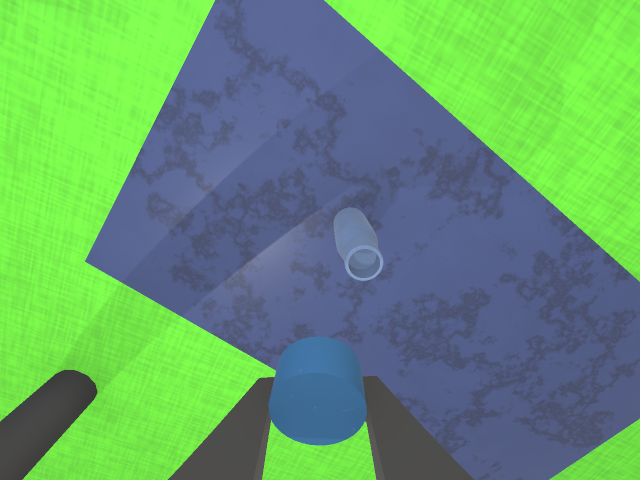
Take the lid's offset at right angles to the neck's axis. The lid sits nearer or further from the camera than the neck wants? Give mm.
Further, 3.9 mm.

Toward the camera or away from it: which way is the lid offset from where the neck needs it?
Away

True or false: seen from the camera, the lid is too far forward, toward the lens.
False

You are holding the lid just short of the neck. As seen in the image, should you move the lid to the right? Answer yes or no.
Yes

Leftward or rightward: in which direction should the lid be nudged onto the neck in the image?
Rightward
